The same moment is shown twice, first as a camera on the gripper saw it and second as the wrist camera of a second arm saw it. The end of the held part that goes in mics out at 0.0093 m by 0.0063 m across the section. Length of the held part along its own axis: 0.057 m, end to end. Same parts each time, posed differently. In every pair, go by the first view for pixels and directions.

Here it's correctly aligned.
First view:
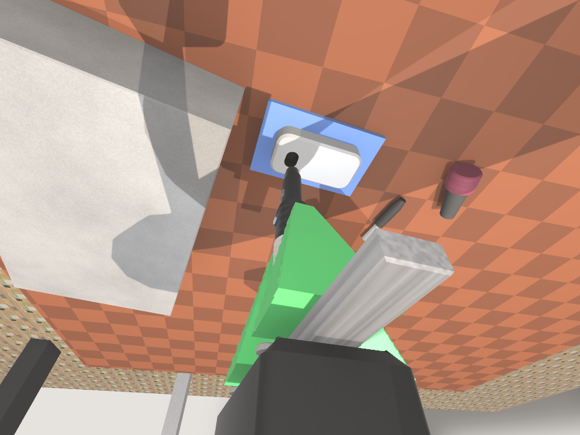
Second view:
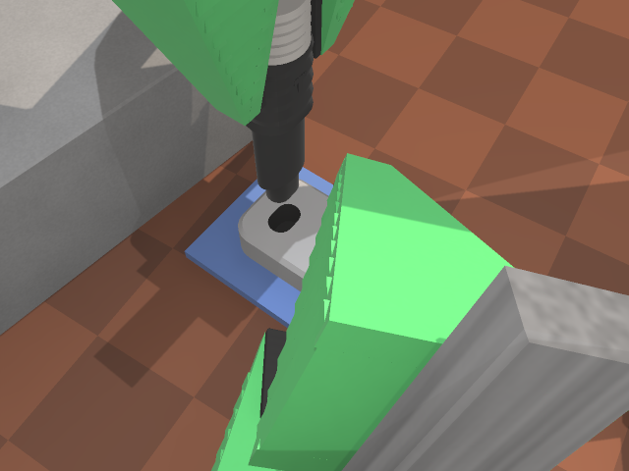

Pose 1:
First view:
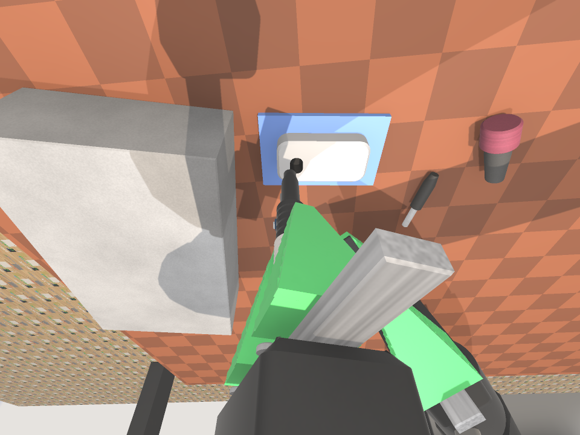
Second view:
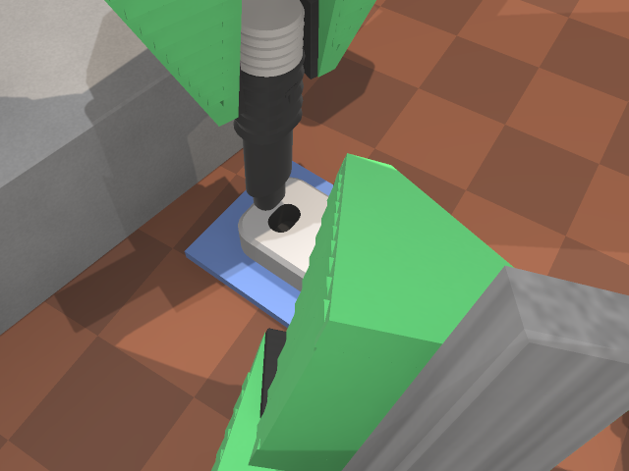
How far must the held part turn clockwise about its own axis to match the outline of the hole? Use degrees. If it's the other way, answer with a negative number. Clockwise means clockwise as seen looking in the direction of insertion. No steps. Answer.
1

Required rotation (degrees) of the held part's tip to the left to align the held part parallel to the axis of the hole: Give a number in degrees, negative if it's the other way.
-1

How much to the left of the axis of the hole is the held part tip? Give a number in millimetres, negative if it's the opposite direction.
4

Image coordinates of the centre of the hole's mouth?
(296, 165)

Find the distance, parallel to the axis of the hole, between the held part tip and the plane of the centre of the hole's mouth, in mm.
8 mm

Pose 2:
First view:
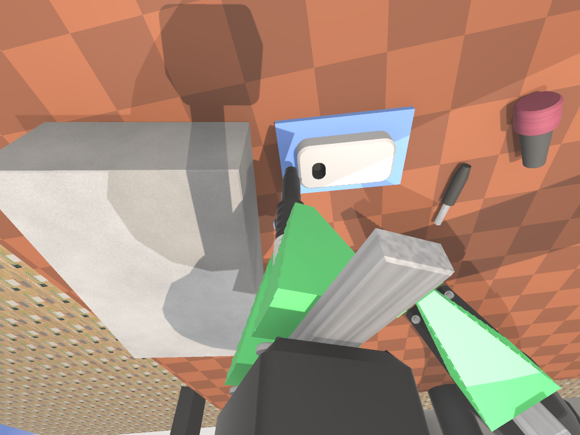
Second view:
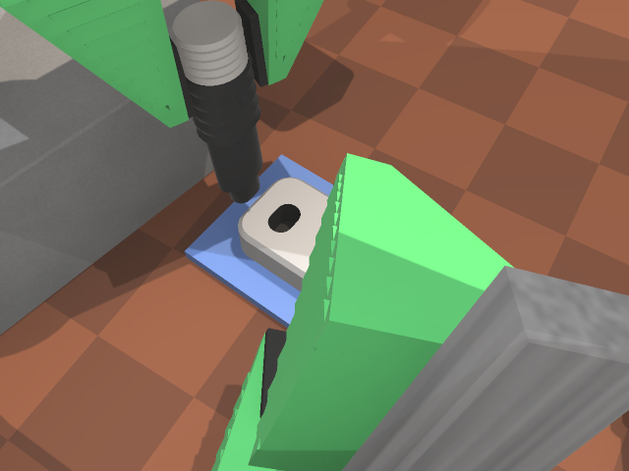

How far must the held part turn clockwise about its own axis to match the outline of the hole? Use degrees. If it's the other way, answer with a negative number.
-1

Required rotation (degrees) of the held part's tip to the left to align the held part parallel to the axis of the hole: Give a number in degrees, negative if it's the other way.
2

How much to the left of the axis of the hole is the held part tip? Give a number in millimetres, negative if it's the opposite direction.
14

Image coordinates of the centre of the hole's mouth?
(318, 171)

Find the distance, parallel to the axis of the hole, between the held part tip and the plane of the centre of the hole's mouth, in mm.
0 mm
